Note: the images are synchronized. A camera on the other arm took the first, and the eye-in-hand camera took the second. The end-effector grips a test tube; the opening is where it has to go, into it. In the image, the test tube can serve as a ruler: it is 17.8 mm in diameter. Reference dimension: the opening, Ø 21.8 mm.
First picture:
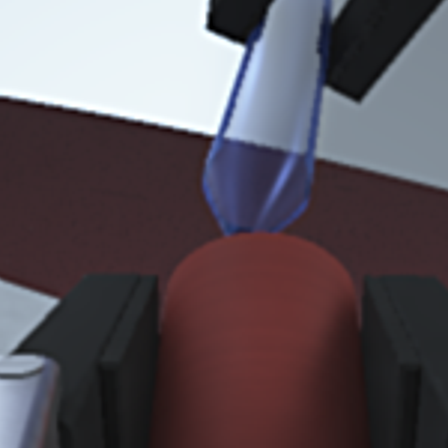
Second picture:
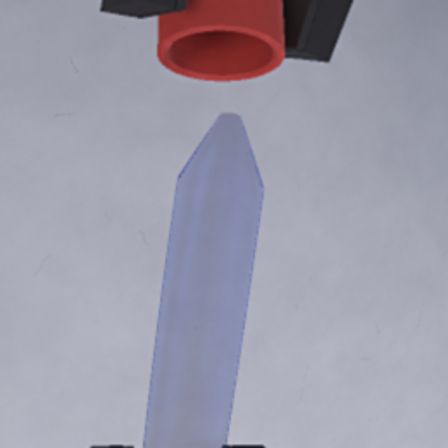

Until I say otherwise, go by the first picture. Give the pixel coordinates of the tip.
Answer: (243, 241)

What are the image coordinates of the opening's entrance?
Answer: (260, 305)

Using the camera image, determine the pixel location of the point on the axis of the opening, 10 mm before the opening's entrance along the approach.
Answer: (260, 258)

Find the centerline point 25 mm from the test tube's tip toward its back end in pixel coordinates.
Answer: (262, 158)

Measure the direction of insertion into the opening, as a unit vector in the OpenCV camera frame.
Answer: [0.00, 0.75, -0.66]

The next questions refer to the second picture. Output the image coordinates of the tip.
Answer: (230, 116)

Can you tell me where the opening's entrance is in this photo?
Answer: (220, 57)

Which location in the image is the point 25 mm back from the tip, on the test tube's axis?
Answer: (215, 224)

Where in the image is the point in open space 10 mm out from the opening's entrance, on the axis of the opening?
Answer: (221, 95)

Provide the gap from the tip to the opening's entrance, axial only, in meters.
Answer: 0.0144

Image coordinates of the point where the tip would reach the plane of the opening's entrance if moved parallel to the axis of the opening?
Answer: (230, 60)

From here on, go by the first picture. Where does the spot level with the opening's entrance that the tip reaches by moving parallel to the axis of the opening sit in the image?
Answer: (242, 307)

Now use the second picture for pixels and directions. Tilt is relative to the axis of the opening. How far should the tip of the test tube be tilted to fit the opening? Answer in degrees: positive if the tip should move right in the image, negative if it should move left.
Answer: -7°

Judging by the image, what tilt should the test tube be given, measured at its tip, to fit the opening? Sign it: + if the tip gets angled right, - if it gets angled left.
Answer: -7°

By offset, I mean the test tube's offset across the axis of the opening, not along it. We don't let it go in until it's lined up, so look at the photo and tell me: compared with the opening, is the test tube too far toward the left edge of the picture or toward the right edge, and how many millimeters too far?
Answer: Toward the right edge, 1.9 mm

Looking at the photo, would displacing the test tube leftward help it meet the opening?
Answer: Yes

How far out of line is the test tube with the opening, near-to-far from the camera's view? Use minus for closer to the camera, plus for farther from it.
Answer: +1.7 mm

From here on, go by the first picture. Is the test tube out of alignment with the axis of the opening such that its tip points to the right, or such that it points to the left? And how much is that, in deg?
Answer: 6 degrees left
